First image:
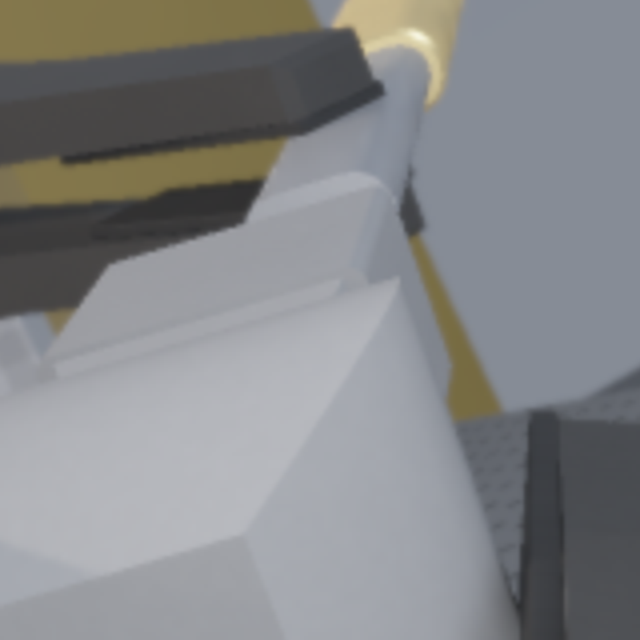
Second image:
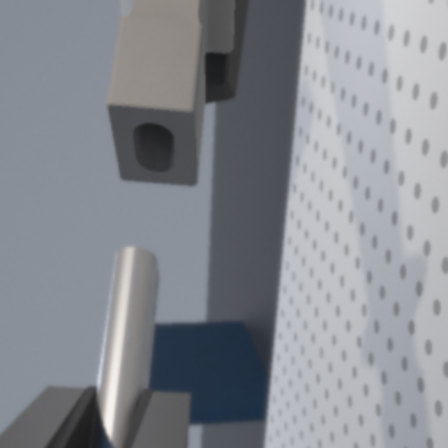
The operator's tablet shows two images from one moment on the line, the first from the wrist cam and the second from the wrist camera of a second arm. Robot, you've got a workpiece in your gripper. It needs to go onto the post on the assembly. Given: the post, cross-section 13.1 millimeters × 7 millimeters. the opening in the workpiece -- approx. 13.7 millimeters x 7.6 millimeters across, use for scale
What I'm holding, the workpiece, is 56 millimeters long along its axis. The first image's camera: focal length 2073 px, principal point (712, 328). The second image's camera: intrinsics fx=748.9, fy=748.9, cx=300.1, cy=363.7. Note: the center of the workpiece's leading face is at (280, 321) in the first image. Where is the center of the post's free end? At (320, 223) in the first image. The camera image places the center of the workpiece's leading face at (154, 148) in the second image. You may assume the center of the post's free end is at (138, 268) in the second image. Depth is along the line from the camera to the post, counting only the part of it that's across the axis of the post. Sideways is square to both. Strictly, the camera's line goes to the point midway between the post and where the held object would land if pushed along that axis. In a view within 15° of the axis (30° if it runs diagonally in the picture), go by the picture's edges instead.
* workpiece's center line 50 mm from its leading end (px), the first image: (154, 629)
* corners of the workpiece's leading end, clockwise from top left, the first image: (100, 266), (387, 180), (455, 374), (177, 457)
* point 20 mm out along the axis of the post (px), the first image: (295, 289)
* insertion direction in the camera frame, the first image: [-0.08, -0.30, 0.95]
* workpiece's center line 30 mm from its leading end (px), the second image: (169, 31)
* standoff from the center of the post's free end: 25.8 mm
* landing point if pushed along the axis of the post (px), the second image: (140, 266)
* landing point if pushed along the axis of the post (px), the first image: (315, 231)
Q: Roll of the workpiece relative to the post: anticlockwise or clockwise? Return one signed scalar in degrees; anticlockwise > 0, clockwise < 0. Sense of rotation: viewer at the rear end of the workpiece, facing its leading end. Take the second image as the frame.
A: -1
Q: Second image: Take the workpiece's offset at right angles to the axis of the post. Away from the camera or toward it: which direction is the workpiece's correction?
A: Away from the camera.
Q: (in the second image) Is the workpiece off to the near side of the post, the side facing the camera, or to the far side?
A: near
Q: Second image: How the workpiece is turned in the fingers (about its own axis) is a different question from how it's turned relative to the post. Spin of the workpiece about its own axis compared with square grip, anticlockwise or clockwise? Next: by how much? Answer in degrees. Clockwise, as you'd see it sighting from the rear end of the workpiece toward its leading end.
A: anticlockwise, 21°
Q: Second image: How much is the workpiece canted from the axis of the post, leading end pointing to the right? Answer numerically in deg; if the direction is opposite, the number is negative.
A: 0
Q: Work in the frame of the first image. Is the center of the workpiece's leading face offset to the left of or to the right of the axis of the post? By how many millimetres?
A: left, 0.2 mm
